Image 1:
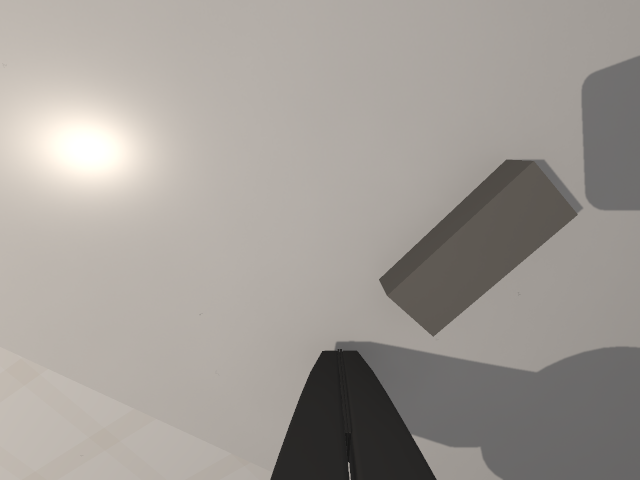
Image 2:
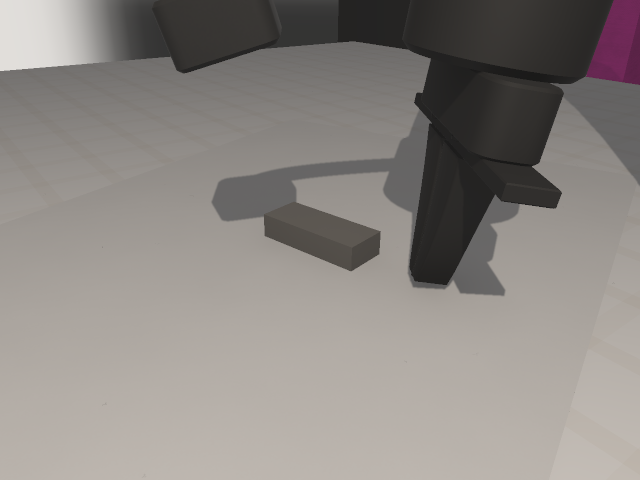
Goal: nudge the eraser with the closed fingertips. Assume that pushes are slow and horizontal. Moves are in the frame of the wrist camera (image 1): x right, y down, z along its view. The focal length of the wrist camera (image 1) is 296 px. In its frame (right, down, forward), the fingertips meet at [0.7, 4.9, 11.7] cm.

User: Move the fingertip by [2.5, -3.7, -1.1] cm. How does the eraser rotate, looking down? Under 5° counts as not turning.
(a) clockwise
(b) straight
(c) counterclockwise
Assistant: a
